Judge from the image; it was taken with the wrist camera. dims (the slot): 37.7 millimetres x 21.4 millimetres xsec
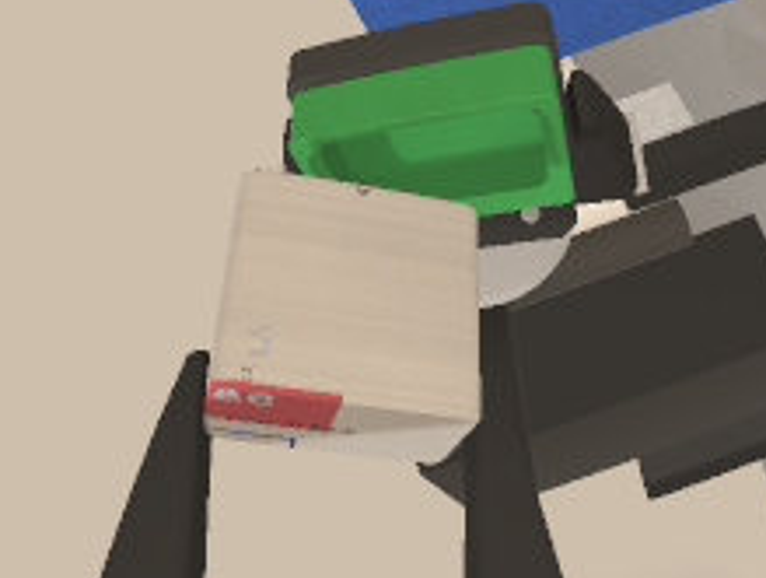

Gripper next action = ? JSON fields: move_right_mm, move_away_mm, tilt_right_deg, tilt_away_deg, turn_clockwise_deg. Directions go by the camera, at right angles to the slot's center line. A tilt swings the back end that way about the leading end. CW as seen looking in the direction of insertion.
{"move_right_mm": 14.5, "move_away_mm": 3.8, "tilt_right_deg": 2, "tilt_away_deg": 0, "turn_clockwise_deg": -30}

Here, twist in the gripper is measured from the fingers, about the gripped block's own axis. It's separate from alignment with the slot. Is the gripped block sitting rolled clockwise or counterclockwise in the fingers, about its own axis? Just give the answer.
Clockwise

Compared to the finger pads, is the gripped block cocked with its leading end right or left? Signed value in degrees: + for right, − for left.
2
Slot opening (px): (438, 173)
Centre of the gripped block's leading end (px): (351, 221)
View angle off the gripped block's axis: 54°
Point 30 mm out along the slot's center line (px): (443, 324)
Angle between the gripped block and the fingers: 7°
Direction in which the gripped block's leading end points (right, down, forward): [0.05, -0.91, 0.41]
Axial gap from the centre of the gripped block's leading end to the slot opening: 13.3 mm
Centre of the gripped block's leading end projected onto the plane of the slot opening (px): (353, 159)
